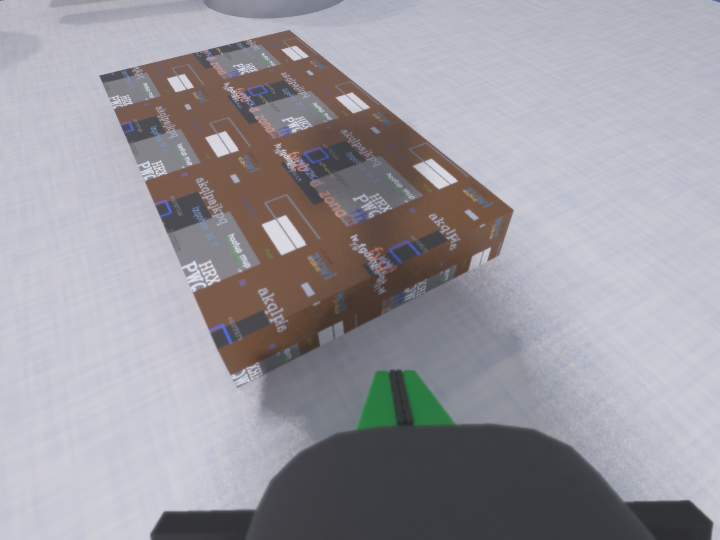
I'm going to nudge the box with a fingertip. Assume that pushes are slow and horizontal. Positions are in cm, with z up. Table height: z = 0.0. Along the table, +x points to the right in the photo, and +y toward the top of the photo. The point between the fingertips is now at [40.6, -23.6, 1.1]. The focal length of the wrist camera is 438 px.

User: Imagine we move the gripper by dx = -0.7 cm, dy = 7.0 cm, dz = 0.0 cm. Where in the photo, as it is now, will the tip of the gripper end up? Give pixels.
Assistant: [370, 234]

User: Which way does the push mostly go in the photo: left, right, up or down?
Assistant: up

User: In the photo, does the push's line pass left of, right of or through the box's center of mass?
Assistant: Right of it

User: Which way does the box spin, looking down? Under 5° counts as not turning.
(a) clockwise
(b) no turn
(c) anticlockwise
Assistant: c
